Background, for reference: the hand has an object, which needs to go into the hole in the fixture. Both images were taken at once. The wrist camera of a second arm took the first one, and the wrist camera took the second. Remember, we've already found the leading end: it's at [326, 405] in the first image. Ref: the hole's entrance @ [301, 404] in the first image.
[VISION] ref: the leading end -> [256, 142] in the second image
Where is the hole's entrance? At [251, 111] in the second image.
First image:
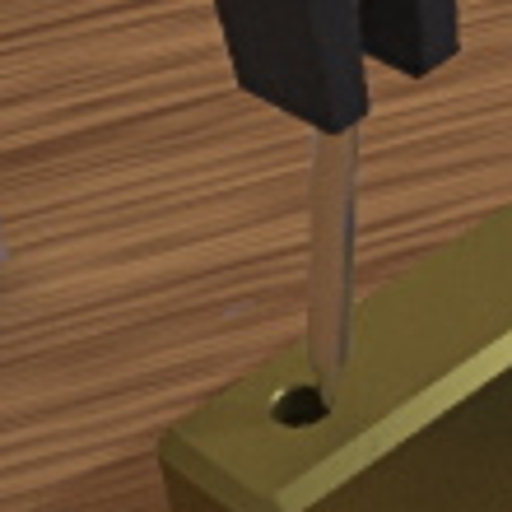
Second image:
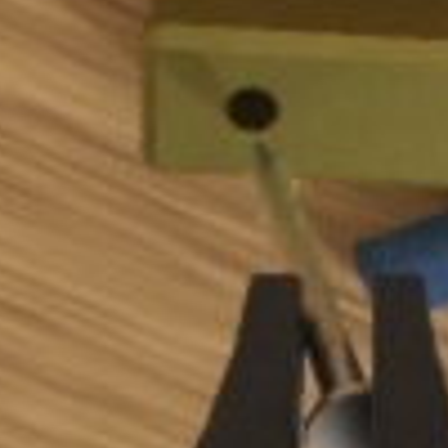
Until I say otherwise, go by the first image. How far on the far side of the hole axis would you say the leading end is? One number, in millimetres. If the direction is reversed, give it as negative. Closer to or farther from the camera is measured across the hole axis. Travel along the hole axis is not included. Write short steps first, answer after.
The first image: leading end at [326, 405], hole at [301, 404]
The second image: leading end at [256, 142], hole at [251, 111]
Let g be the gap along the axis, d the offset away from the first image's camera, and s the offset to the right in the first image
s ≈ 2.0 mm
In the first image it looks -0.6 mm out along the axis: 0.74 g + 0.67 d = -0.6
In the second image it looks 2.9 mm out along the axis: 0.48 g - 0.77 d + 0.42 s = 2.9
Solving: g = 1.0 mm, d = -2.0 mm
Answer: -2.0

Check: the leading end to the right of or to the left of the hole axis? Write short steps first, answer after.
Leading end at [326, 405], hole at [301, 404]
Gap along the axis ≈ 1.1 mm
Pushed straight in, it lands at [328, 414]
Its miss has a component of 24.5 px right
Scale that way ≈ 11.99 px/mm
Offset = 24.5 / 11.99 = 2.0 mm
Answer: Right

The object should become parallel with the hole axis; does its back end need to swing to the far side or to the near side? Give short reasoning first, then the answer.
Leading end at [326, 405]
20 mm back along its center line: [333, 201]
If it were straight, that would be at [292, 224]
The difference has a component of 19.4 px to the far side
At about 7.67 px/mm, that's 19.4 / 7.67 = 2.5 mm
Its back end leans asin(2.5 / 20) = 7° that way, so its leading end points to the near side
Answer: Near side
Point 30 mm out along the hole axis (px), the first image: [246, 128]
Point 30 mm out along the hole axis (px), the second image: [232, 285]
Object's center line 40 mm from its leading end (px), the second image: [343, 389]
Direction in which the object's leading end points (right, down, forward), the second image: [-0.22, -0.50, 0.84]
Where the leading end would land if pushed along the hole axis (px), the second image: [257, 137]

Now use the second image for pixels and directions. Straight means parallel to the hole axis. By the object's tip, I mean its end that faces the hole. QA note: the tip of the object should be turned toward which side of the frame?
Right

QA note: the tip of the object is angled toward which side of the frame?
Left
